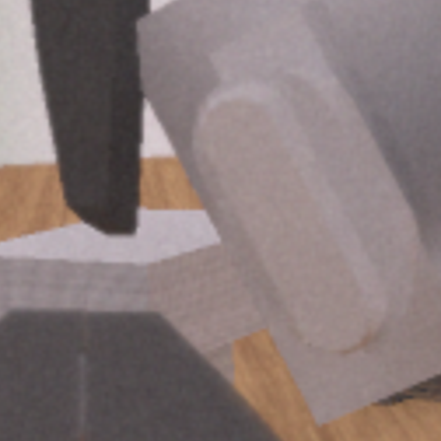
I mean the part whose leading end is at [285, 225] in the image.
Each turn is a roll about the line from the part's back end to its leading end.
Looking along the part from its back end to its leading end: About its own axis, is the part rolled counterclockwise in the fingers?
no
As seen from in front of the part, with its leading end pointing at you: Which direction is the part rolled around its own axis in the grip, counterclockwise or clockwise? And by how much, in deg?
25 degrees counterclockwise
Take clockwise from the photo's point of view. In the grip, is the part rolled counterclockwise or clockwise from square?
counterclockwise
